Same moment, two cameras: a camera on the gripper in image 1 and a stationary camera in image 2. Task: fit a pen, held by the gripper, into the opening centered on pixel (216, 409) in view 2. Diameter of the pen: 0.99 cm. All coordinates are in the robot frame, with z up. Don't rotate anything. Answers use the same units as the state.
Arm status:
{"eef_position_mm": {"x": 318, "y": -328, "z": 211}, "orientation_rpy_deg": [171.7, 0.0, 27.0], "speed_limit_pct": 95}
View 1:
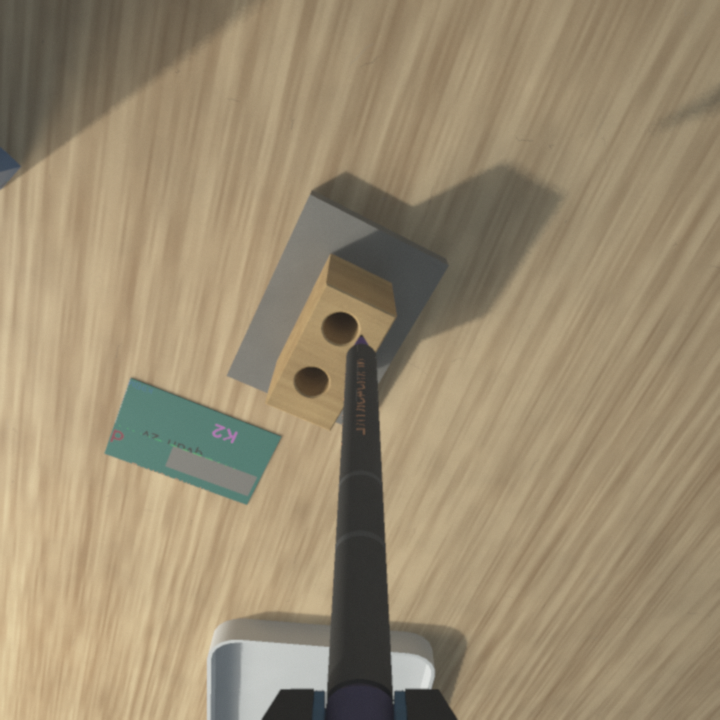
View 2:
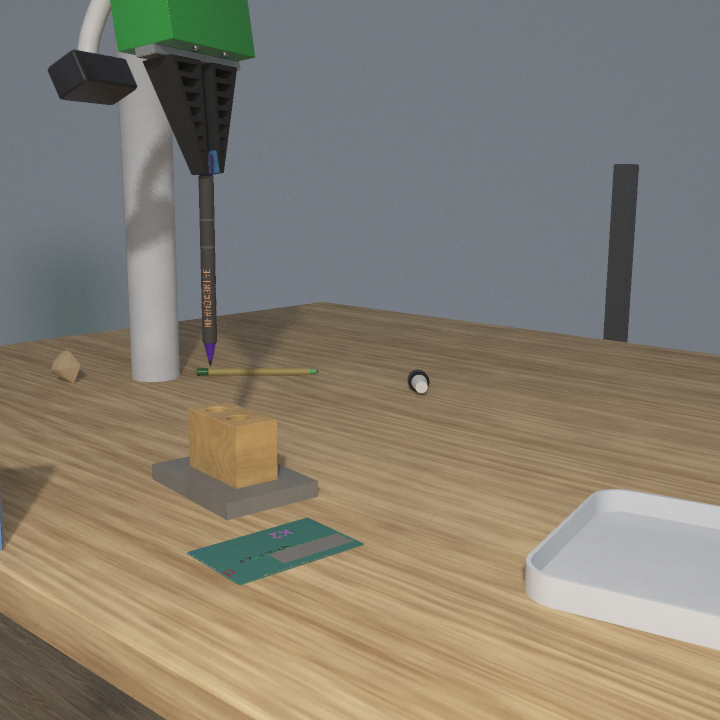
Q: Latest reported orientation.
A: [171.7, 0.0, 27.0]

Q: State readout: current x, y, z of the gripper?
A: {"x": 318, "y": -328, "z": 211}
